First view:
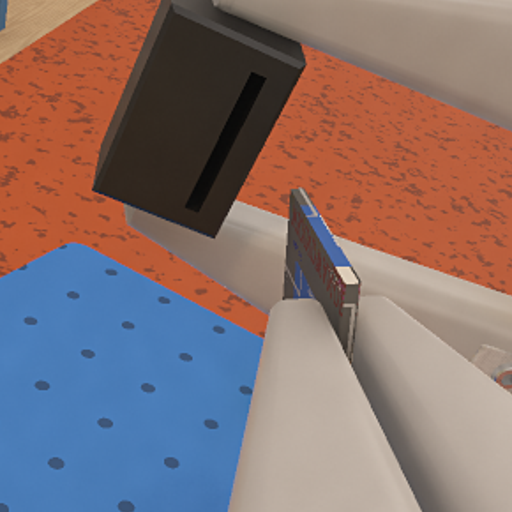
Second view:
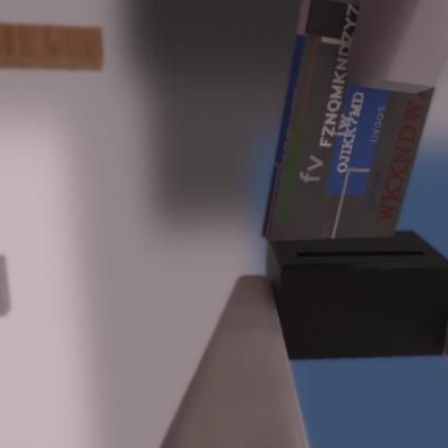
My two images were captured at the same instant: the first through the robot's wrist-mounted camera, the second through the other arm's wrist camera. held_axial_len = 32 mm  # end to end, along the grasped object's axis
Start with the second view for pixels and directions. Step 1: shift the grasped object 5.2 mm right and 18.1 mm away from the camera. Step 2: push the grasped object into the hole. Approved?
No. Tilt the grasped object's rear end 9° left, pivoting on its leading end. Roll it 23° clockwise, as seen from its rear end. Then make that move, and push it straight in.
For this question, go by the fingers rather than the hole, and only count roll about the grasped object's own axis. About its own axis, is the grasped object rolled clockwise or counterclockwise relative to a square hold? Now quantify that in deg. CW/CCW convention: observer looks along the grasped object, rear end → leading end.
0°
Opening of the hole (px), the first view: (223,145)
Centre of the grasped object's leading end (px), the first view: (291,260)
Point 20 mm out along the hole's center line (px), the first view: (227,206)
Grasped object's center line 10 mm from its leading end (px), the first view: (305,289)
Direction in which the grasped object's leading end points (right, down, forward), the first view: [-0.11, -0.49, 0.86]
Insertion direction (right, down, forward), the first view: [0.00, -0.58, 0.81]
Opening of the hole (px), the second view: (360,253)
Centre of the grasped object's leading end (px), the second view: (331,236)
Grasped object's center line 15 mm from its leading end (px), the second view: (353,139)
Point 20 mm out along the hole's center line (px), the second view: (370,145)
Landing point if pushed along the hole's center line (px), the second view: (327,286)
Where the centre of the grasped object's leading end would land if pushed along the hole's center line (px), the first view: (287,234)
